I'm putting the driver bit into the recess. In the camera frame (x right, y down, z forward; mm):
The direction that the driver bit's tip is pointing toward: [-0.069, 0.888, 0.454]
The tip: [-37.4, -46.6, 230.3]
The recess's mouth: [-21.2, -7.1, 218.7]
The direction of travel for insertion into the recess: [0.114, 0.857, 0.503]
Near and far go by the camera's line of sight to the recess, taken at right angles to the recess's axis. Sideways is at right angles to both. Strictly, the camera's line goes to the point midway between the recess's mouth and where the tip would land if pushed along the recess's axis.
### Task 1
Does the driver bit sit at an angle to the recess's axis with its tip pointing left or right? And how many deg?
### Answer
Left, 11°
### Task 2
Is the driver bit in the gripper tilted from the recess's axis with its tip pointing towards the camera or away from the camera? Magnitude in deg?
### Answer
Towards, 1°
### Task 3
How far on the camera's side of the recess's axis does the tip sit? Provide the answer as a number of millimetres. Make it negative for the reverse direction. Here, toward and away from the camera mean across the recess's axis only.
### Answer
-32
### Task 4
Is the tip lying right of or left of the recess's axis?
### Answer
Left
